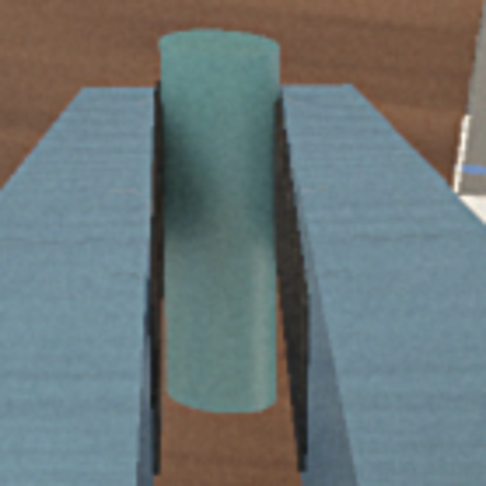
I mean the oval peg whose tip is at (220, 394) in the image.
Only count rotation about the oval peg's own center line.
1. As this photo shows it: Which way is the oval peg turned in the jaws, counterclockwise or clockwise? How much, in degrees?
14° clockwise

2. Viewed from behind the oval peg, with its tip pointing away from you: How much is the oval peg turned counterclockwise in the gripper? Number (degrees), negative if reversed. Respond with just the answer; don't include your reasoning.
-14

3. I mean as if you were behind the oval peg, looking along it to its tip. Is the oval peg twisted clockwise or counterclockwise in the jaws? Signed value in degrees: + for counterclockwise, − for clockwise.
-14
